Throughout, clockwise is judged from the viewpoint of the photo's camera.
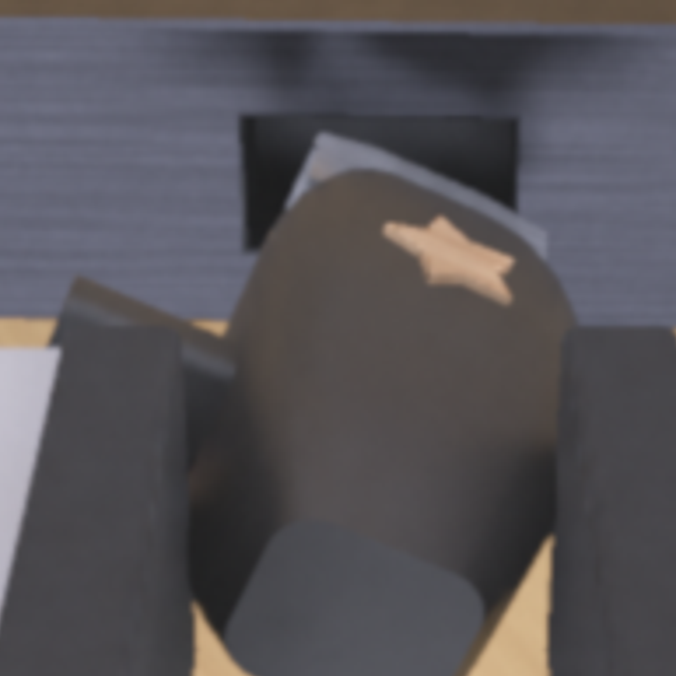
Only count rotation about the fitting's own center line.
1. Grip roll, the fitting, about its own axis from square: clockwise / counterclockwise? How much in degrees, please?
clockwise, 24°
